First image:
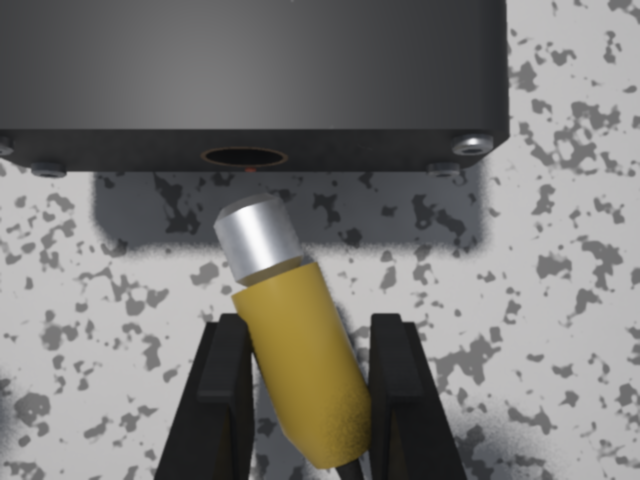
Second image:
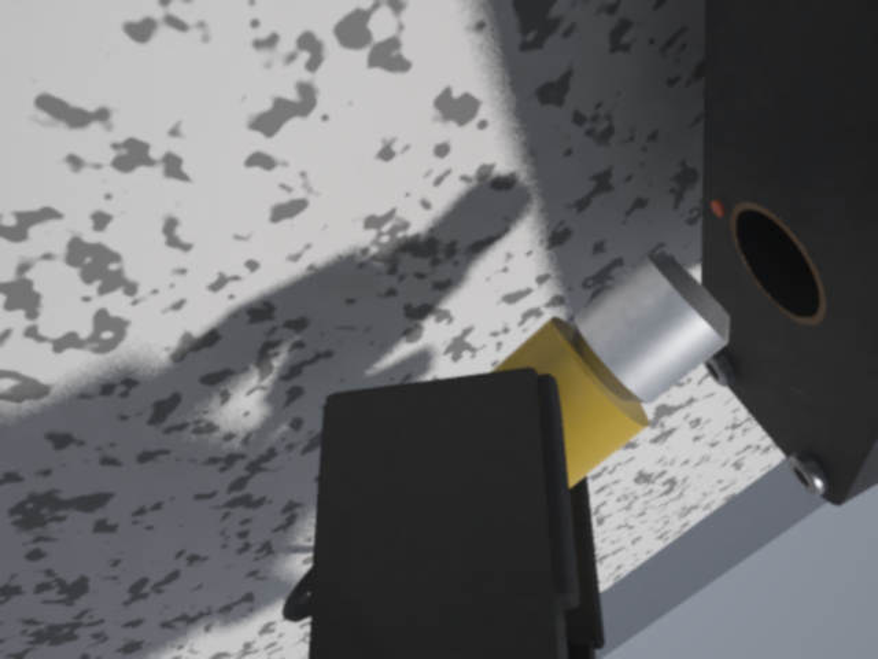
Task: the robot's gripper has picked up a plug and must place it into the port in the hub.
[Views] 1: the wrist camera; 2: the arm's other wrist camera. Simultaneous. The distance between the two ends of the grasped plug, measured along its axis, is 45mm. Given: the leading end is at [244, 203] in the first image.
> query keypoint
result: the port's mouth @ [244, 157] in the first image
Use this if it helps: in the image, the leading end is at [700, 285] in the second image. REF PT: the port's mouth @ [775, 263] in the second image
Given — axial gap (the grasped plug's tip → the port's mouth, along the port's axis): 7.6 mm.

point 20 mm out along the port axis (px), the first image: [243, 275]
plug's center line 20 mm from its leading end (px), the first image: [287, 311]
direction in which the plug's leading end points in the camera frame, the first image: [-0.37, -0.93, 0.08]
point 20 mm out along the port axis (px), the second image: [610, 360]
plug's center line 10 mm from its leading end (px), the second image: [627, 346]
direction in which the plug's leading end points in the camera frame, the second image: [0.69, -0.65, -0.31]
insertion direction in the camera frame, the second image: [0.86, -0.51, 0.00]
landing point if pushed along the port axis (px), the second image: [762, 249]
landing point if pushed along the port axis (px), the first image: [244, 160]
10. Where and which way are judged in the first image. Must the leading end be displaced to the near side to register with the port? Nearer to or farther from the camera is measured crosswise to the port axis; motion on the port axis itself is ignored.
yes
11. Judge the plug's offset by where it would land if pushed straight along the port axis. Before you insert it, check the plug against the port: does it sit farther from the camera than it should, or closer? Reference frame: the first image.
Farther
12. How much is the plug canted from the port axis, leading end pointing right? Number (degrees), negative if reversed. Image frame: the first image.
-22
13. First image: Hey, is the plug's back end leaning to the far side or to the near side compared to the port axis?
near side
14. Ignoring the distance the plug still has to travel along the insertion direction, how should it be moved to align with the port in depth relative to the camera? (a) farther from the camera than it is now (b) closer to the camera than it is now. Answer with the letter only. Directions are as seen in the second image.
b
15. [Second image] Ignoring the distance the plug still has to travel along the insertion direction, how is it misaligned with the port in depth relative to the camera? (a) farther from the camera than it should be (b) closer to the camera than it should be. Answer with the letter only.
a
